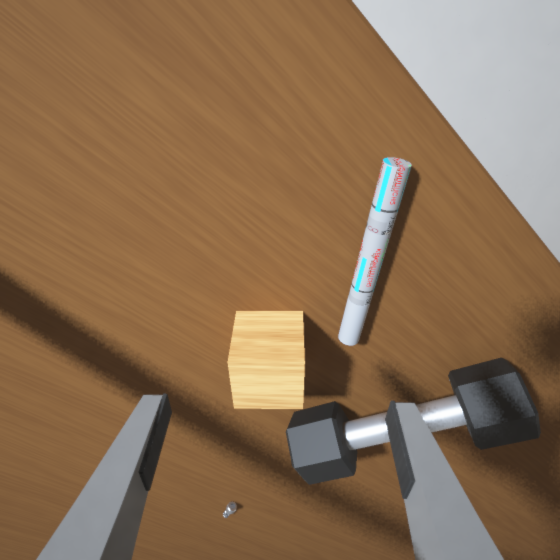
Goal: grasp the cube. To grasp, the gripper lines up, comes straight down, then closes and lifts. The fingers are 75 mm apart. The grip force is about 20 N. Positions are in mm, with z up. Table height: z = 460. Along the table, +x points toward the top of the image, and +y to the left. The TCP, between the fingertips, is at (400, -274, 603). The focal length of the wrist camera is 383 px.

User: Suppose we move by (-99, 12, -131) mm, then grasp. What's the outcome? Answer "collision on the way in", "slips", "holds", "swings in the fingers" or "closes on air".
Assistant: holds

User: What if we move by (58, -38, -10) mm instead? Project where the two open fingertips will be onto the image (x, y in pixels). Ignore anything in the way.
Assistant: (281, 246) and (555, 254)
